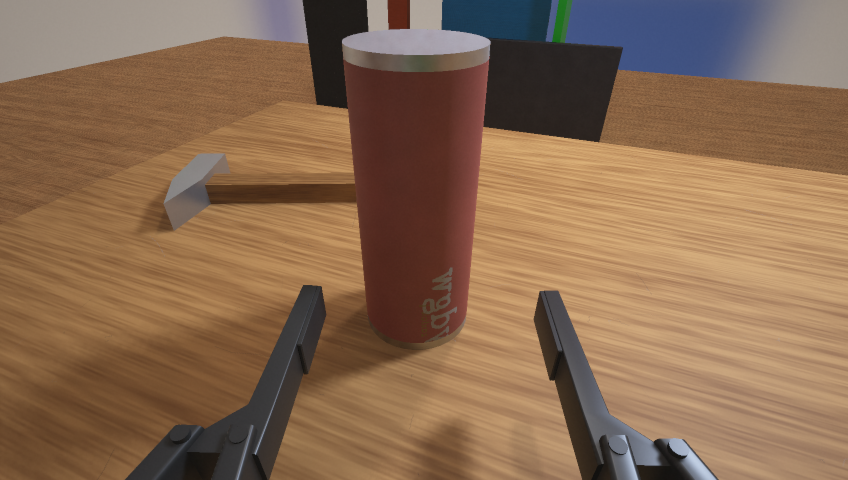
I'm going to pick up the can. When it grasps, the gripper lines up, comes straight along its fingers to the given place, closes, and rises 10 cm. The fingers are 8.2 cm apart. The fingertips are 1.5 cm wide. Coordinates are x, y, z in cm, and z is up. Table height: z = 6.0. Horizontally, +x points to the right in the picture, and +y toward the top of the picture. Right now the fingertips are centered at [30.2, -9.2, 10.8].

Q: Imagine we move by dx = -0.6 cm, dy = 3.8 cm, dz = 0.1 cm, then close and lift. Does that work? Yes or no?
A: Yes

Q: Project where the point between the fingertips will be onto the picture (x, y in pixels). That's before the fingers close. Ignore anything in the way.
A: [416, 245]

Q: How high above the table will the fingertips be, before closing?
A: 4.9 cm

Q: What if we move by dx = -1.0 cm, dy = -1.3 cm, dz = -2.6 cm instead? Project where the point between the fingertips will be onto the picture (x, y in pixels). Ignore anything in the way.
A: [403, 373]

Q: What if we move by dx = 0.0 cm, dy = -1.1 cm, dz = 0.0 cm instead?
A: [430, 324]

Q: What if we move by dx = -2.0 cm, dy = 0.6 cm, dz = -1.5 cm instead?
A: [380, 318]

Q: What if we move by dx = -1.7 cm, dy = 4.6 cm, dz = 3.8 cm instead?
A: [390, 160]

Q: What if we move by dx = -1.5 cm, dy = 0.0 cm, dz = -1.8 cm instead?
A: [392, 335]

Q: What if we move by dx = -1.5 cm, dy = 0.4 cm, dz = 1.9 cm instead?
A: [389, 257]

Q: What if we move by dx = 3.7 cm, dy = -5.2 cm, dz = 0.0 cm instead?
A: [561, 428]
